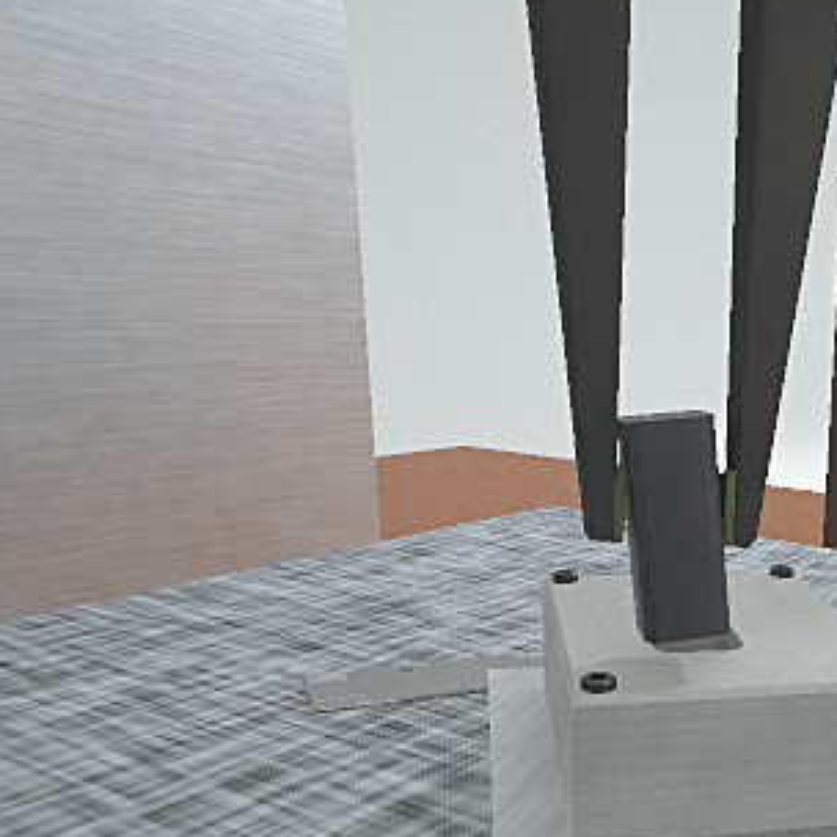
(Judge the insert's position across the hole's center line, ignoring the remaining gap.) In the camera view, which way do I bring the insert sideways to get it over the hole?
To the right
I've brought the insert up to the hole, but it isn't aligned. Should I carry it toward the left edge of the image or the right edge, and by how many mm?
The right edge, 2.3 mm
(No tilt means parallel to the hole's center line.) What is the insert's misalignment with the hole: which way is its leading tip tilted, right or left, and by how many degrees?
Right, 6 degrees
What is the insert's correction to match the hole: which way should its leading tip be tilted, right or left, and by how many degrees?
Left, 6 degrees
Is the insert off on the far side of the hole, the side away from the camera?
No
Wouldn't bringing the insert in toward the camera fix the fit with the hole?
No
